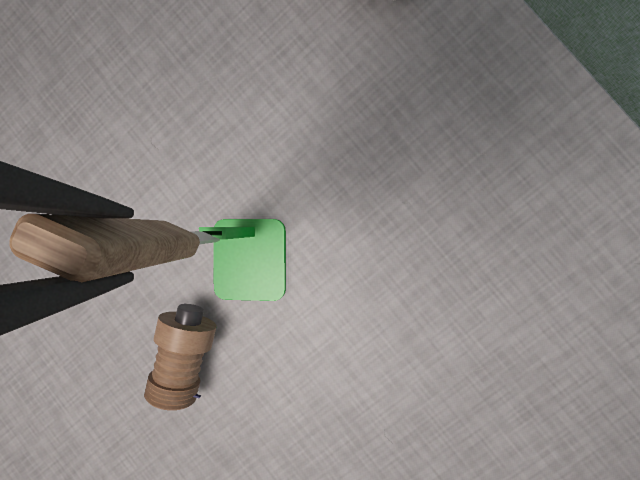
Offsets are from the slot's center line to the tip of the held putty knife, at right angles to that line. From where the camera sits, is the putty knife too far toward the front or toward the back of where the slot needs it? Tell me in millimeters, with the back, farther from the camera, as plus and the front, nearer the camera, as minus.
-0.9 mm
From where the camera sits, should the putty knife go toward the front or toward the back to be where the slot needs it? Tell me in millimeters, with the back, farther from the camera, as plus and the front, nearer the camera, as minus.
+0.9 mm
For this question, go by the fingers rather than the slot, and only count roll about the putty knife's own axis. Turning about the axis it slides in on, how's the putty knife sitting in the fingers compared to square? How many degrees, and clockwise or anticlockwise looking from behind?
24 degrees clockwise
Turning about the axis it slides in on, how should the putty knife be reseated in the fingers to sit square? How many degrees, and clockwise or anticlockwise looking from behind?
24 degrees anticlockwise
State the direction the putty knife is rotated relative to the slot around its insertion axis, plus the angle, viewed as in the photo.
clockwise, 24°
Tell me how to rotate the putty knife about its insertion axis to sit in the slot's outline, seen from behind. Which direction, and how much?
Counterclockwise, 24 degrees
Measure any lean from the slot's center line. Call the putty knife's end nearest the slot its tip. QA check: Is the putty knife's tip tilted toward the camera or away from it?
The tip is tilted 9° away from the camera.
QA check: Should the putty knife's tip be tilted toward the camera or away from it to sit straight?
The tip should be tilted 9° toward the camera.
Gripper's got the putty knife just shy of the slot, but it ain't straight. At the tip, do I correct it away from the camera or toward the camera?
Toward
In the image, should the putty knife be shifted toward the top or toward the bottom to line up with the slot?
Toward the top
